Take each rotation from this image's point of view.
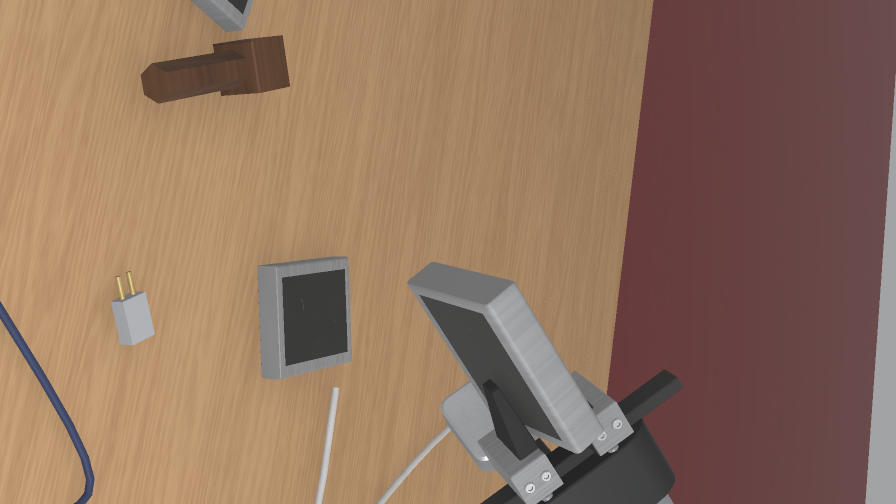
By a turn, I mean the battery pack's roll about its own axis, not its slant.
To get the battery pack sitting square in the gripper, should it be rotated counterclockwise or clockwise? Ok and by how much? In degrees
Clockwise, 11.5 degrees
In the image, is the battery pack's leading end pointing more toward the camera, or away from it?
Toward
